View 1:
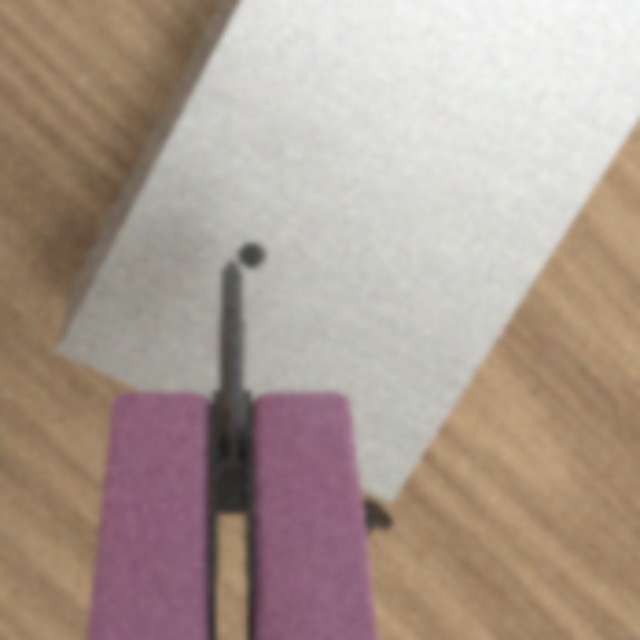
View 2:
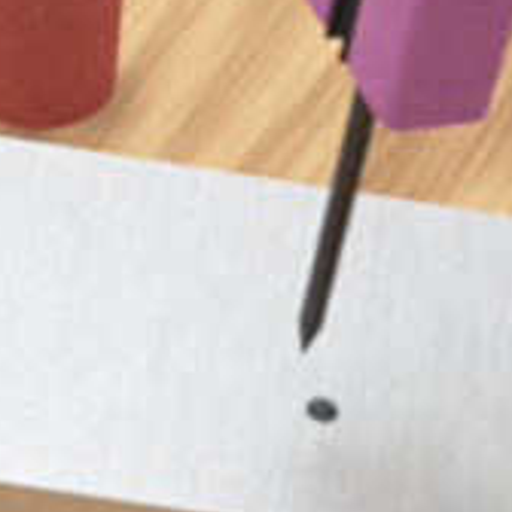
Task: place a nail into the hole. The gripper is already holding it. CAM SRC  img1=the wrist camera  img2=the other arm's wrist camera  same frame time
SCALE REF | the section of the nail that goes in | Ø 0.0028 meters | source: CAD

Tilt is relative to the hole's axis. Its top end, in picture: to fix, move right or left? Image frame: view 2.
left
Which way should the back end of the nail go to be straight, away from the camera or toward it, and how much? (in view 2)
Toward the camera, 2 degrees.
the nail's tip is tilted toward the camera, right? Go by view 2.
yes
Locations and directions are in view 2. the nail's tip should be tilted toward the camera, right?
no
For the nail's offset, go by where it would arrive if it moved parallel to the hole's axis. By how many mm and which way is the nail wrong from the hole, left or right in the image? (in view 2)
3 mm left
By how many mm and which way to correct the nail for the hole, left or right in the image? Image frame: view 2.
3 mm right
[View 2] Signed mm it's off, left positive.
3 mm
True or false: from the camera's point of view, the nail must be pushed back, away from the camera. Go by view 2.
True
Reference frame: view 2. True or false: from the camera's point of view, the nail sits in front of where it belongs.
True
